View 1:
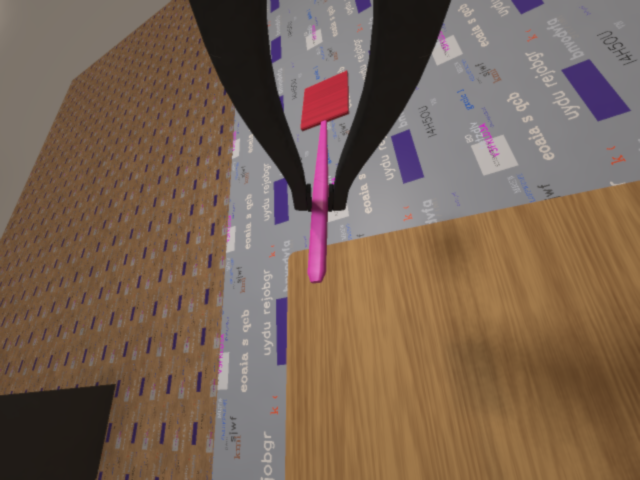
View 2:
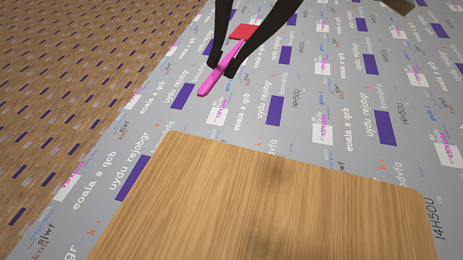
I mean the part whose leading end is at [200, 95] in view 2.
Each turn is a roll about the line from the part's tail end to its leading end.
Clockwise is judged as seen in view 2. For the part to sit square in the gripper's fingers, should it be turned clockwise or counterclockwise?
Clockwise
